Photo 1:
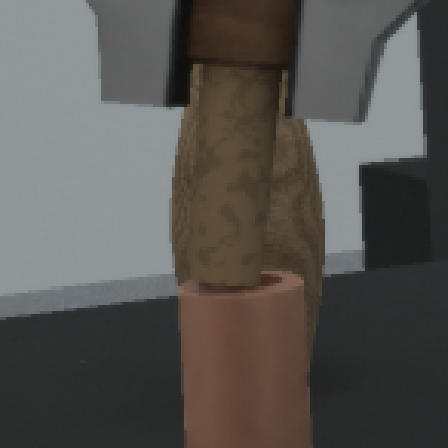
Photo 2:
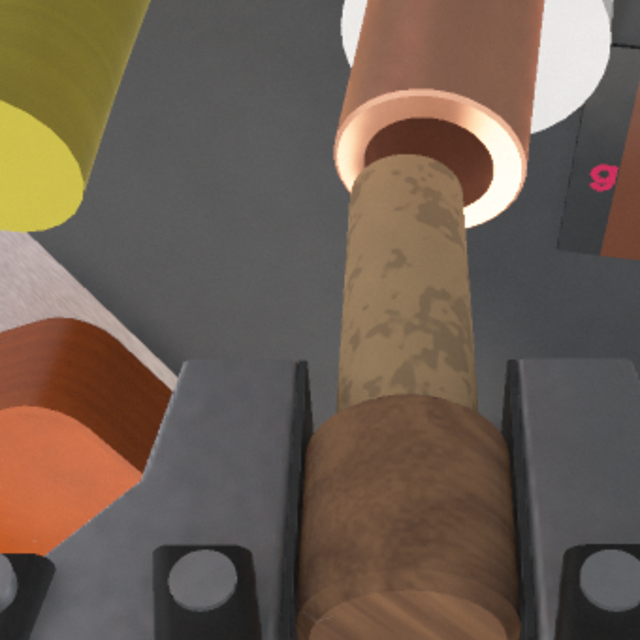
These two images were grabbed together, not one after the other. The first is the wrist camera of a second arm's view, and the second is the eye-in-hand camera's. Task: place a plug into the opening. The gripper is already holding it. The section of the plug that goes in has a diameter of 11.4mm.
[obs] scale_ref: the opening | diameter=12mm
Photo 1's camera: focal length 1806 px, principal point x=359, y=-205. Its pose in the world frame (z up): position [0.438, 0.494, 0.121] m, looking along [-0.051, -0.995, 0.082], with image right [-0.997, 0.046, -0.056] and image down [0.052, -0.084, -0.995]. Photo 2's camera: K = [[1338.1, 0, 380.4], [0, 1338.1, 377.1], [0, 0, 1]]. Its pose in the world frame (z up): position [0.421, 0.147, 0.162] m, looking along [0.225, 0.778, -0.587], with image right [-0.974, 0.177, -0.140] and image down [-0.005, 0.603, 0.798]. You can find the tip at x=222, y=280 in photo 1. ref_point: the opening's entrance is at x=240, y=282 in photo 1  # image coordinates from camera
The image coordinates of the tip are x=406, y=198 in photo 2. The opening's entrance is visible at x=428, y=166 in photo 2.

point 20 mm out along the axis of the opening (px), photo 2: x=400, y=337
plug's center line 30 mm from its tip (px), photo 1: x=242, y=66
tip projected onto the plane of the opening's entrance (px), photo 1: x=222, y=287
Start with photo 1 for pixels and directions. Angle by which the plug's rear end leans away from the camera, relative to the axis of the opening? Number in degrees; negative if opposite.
+3
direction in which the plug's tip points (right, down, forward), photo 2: [0.01, -0.75, 0.66]
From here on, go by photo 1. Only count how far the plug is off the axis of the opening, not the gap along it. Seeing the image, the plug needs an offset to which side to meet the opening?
The right
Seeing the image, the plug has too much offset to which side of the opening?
The left
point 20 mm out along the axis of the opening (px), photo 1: x=233, y=141
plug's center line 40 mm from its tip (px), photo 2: x=407, y=559
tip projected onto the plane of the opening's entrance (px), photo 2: x=407, y=190
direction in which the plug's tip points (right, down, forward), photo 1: [-0.08, 0.99, -0.15]
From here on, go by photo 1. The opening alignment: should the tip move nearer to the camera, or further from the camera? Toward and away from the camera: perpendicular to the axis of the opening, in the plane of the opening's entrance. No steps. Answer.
further
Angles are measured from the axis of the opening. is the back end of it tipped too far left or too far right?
right
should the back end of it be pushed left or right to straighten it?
left
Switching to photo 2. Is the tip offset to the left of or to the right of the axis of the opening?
left
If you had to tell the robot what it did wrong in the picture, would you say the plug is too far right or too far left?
I'd say it's too far left.
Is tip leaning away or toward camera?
away
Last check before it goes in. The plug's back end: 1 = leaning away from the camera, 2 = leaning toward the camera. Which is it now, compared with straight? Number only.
2
